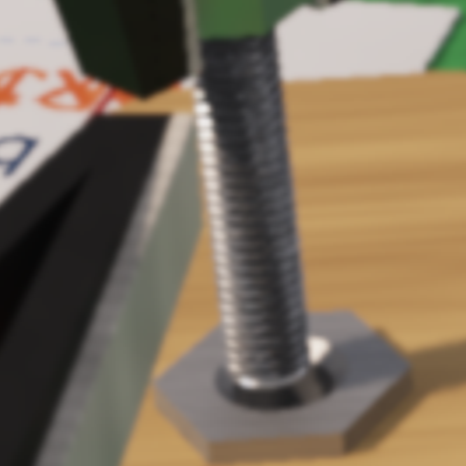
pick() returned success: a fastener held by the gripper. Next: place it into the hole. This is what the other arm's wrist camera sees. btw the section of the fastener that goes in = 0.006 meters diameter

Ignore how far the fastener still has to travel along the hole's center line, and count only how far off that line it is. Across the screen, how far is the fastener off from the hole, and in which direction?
0.7 mm to the left
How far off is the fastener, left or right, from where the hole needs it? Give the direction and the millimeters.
0.7 mm left
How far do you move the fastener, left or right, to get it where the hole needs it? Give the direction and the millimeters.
0.7 mm right
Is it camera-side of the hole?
Yes.
